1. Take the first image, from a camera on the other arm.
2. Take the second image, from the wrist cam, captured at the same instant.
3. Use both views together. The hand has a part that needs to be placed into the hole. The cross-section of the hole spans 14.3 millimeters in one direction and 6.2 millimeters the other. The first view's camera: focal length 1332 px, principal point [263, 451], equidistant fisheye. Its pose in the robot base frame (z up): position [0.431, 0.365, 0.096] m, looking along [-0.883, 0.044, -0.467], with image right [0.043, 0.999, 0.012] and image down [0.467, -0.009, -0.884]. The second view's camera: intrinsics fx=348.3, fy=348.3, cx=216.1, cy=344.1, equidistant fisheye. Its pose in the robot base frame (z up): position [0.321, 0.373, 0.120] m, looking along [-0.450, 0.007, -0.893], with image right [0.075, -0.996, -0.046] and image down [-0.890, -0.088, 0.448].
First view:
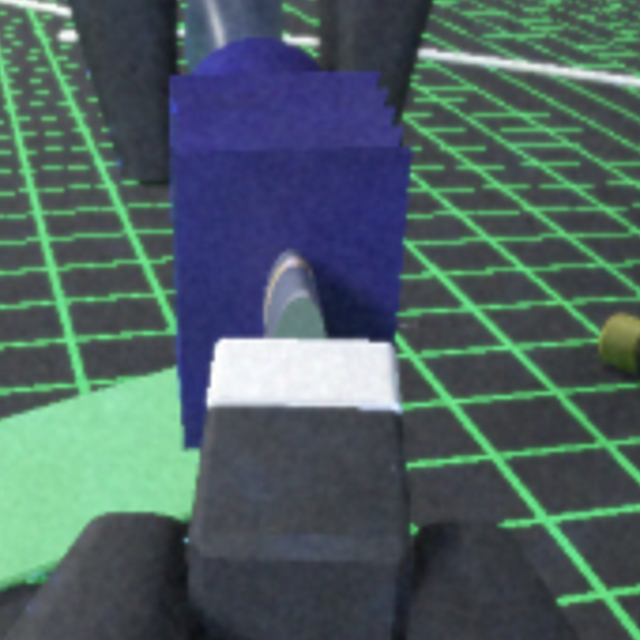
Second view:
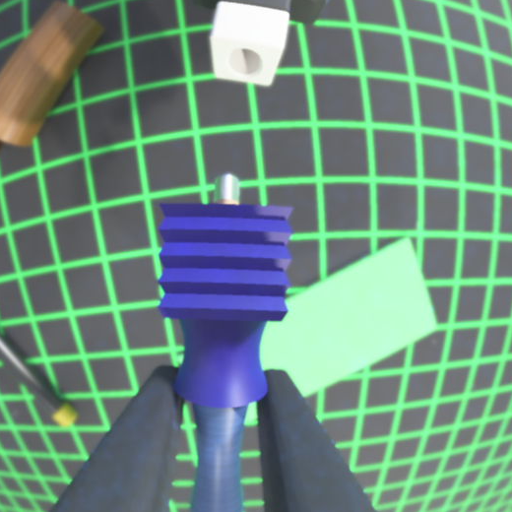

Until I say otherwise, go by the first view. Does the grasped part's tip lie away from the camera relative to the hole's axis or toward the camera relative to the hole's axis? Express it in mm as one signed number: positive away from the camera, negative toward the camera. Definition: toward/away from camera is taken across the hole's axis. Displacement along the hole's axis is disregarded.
4.4

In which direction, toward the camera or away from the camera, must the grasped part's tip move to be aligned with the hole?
Toward
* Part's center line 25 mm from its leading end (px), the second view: [223, 302]
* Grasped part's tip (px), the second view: [226, 181]
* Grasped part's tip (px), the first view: [299, 353]
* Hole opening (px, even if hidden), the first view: [303, 462]
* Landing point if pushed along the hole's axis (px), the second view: [246, 72]
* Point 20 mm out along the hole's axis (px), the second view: [227, 155]

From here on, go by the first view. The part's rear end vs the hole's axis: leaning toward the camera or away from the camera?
Toward

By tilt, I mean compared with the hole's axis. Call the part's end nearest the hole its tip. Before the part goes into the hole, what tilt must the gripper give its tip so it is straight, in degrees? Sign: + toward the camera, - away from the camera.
+8°

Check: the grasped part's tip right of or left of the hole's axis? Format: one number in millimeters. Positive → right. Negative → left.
-0.6
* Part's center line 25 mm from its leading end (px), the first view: [271, 215]
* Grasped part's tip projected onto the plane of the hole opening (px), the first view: [293, 511]
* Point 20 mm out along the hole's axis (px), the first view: [306, 335]
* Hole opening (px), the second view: [244, 64]
